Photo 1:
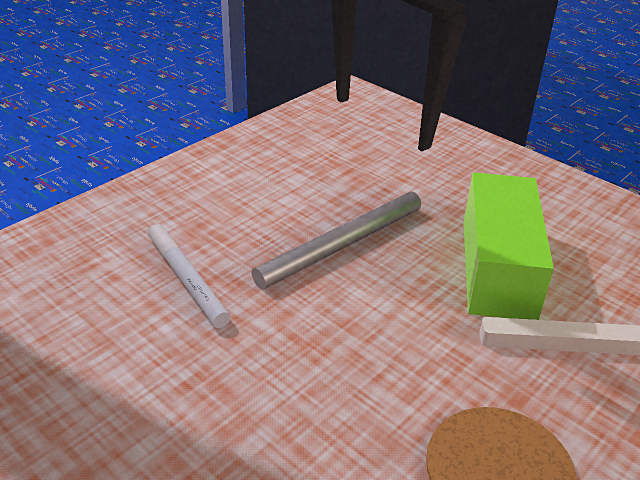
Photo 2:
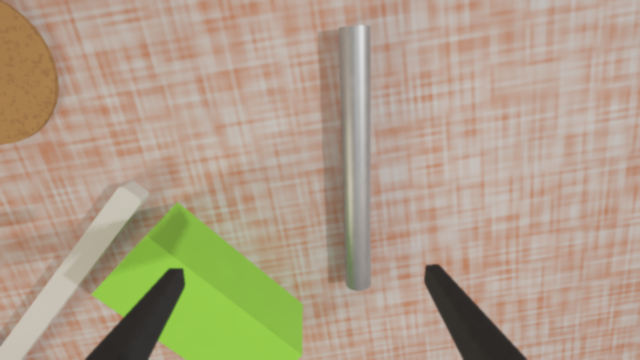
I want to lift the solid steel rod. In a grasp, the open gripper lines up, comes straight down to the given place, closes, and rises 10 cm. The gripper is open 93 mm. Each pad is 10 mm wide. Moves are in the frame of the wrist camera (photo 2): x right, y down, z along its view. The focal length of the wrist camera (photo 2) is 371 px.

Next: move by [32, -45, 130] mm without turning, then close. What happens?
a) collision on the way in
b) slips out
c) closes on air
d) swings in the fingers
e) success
e
